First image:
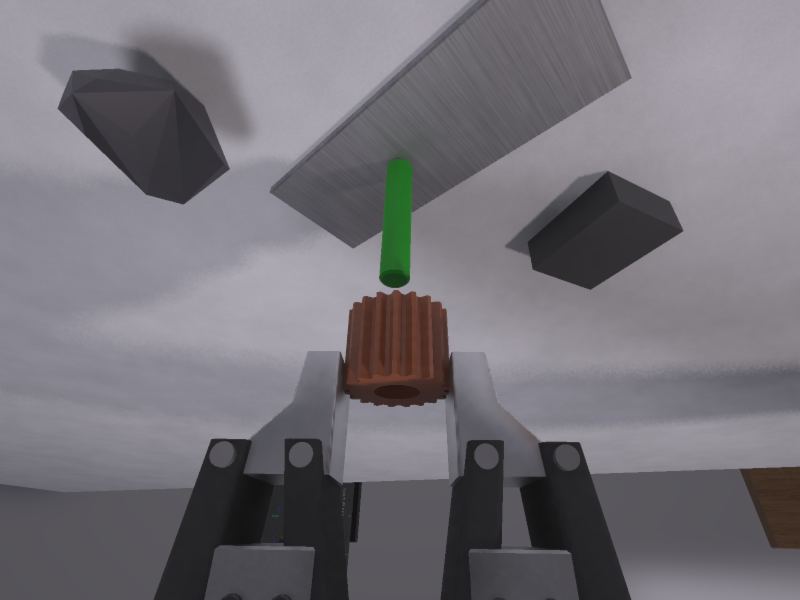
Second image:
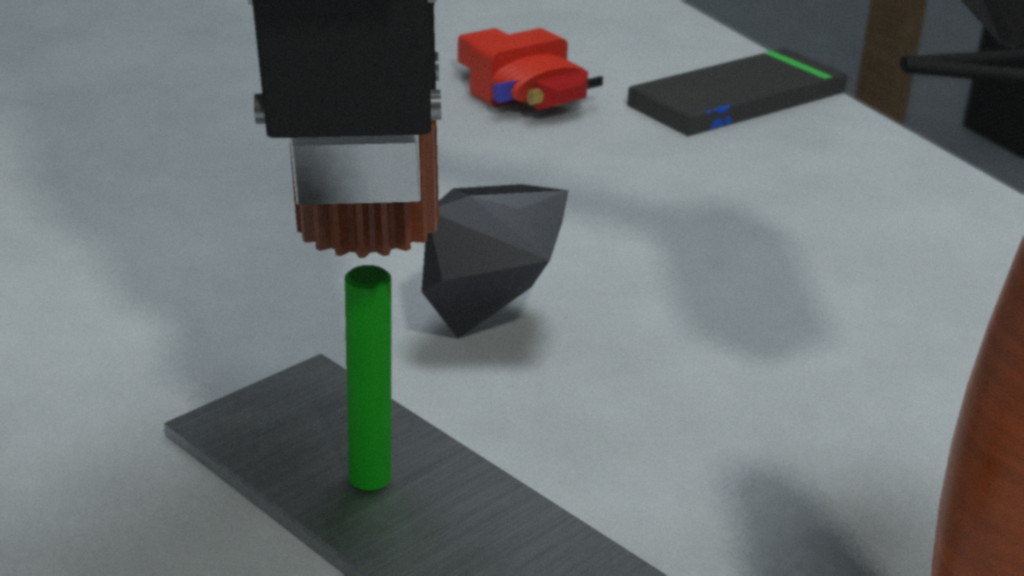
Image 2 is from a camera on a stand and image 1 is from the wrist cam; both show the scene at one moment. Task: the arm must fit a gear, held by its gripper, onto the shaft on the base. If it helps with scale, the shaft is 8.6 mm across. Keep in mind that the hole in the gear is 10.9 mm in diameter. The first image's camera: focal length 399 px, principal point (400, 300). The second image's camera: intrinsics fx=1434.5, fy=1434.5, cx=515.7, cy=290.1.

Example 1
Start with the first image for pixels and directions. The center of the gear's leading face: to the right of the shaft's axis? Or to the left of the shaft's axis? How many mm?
Right, 1 mm
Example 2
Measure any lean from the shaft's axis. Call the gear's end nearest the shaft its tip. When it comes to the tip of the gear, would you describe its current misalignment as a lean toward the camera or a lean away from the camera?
Toward
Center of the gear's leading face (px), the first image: (398, 315)
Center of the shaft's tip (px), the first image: (394, 280)
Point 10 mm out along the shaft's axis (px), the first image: (392, 311)
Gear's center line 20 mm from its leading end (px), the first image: (397, 390)
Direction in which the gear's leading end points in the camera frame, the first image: [0.01, -0.86, 0.51]
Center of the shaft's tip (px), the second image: (367, 274)
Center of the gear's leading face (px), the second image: (368, 222)
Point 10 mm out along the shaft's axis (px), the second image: (367, 225)
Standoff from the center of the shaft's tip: 11 mm
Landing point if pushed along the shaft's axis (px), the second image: (368, 277)
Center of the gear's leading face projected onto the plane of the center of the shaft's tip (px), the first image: (399, 280)
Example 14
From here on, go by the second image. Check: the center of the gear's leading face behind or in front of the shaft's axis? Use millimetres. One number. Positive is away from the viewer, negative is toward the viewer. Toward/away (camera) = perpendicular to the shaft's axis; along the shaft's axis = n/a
-1
